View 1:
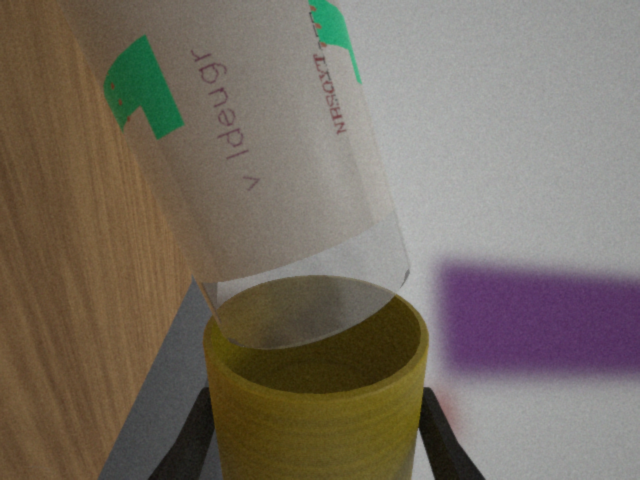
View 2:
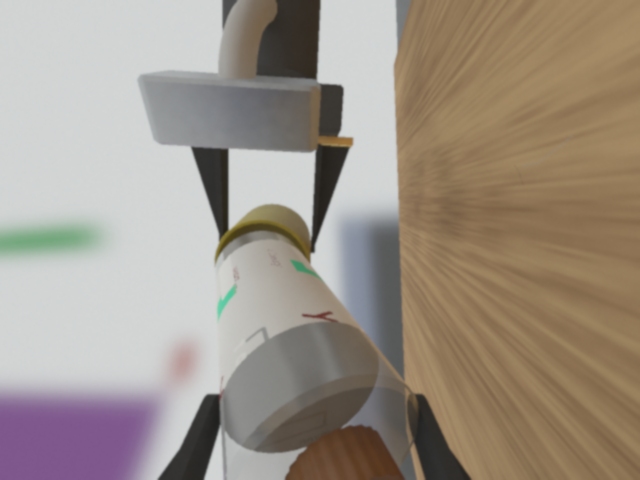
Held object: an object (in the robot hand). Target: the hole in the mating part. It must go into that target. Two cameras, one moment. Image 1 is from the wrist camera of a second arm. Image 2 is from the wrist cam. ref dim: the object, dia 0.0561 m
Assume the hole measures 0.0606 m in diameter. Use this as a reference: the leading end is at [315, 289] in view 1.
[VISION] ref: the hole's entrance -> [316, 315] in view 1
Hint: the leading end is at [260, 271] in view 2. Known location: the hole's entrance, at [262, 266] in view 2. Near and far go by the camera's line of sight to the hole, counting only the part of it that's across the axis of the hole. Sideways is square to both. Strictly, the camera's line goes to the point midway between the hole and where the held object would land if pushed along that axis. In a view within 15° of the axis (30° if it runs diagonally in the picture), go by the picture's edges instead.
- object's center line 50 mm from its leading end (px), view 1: [250, 116]
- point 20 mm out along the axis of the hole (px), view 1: [315, 253]
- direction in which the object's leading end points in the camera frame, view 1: [0.33, 0.91, 0.25]
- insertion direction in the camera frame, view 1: [0.01, 0.96, 0.29]
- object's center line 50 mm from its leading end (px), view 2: [277, 315]
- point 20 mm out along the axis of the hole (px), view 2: [257, 279]
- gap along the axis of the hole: 8.6 mm
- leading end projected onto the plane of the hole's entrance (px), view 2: [262, 266]
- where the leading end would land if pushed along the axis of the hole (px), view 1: [316, 315]
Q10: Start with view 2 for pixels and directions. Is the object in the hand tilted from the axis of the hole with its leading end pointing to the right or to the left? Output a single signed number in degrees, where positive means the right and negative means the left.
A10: -18
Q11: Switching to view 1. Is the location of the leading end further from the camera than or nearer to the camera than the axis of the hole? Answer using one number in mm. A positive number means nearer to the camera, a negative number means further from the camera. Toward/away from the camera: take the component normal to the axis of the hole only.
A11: 0.2
